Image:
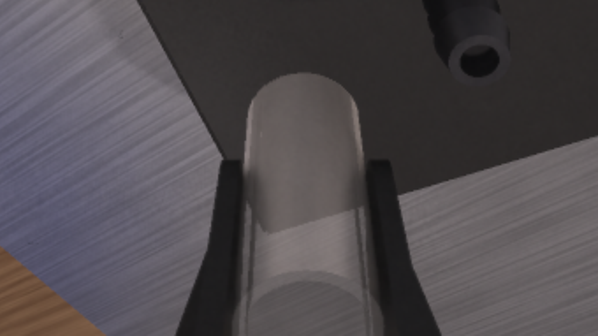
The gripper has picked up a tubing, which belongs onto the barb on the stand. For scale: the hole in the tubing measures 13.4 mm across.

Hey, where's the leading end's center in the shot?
(302,118)
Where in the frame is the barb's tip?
(479,61)
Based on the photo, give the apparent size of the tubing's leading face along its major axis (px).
110
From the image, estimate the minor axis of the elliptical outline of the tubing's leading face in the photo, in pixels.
91
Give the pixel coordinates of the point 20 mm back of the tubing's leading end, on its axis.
(305,223)
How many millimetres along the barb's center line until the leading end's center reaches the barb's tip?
15 mm
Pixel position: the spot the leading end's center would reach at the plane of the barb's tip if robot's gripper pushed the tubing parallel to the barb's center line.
(301,57)
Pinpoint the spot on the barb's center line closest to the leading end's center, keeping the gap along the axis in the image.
(501,122)
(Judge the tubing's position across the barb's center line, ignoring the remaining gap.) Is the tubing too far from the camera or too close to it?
Too close to the camera, by 6 mm.
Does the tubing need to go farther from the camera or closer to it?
Farther from the camera, by 6 mm.
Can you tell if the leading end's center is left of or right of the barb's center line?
left
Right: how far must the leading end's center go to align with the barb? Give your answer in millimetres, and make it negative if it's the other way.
28
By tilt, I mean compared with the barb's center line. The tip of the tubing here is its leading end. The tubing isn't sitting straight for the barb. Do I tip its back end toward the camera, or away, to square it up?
Away
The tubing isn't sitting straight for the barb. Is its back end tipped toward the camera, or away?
Toward
